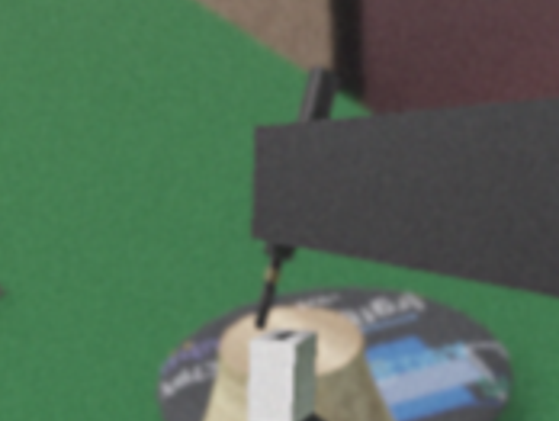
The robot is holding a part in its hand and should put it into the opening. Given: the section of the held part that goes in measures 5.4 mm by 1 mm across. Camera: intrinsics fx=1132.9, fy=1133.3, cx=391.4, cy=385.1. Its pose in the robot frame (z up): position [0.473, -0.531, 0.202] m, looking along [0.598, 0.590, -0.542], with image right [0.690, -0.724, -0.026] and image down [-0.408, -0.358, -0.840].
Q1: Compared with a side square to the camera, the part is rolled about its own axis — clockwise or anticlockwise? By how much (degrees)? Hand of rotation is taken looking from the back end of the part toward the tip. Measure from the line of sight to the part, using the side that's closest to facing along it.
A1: Can't tell exactly from this view: probably between 12.0° clockwise and 19.0° anticlockwise. I'd look again from closer, or from another side.

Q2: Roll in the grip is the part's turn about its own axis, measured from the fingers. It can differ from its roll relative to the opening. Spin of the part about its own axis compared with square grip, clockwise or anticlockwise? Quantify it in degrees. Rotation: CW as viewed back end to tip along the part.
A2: Unclear from this view: probably between 7.0° clockwise and 24.0° anticlockwise. A closer look or another angle would help.

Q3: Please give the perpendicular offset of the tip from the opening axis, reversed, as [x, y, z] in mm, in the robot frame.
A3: [2.6, -1.7, -0.5]

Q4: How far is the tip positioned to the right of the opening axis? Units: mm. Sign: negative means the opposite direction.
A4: -3.1

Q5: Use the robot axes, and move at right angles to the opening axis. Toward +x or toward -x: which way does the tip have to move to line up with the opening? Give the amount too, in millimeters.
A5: +x, 2.6 mm

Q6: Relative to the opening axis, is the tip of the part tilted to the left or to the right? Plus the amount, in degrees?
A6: Left, 12.3°

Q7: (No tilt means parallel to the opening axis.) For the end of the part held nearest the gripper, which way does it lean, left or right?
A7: right

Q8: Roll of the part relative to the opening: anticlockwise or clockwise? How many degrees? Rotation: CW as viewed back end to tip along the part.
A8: Can't tell exactly from this view: somewhere between 10.0° clockwise and 22.0° anticlockwise. I'd look again from closer, or from another side.

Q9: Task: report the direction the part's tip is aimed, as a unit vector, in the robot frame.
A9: [-0.56, -0.16, -0.81]

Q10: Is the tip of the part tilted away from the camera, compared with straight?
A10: No

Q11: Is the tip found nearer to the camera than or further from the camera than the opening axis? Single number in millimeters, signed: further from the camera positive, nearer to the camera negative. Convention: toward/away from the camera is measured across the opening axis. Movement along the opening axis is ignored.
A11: -0.5
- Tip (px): [258, 330]
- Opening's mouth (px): [285, 335]
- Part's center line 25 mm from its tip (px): [314, 116]
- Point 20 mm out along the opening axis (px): [293, 157]
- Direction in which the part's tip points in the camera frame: [-0.25, 0.97, 0.01]

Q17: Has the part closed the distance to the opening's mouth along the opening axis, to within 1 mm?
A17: Yes
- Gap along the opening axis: 0.6 mm
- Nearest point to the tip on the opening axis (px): [286, 330]
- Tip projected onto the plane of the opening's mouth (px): [258, 335]
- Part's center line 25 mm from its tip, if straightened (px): [266, 103]
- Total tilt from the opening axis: 16.3°
